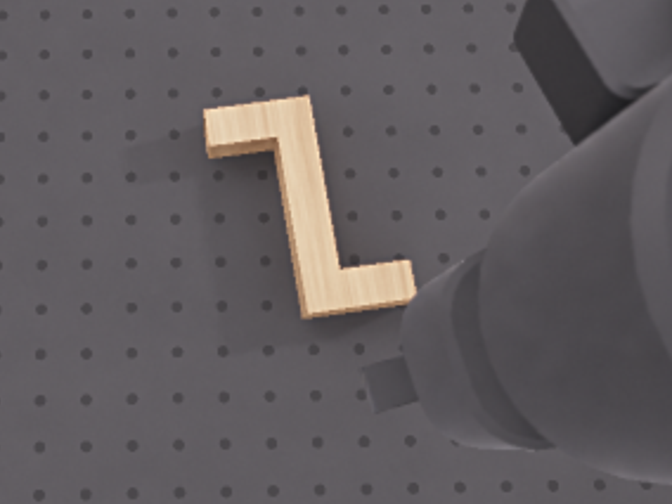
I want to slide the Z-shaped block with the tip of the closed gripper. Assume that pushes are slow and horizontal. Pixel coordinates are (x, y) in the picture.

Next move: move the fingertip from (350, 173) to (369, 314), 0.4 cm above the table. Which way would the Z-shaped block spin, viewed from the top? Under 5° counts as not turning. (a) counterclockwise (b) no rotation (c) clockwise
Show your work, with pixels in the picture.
In the picture, it goes mostly down.
The center of mass is at (305, 207).
The push's line passes right of the center of mass.
Pushing down, right of the center of mass, turns it clockwise.
Answer: c
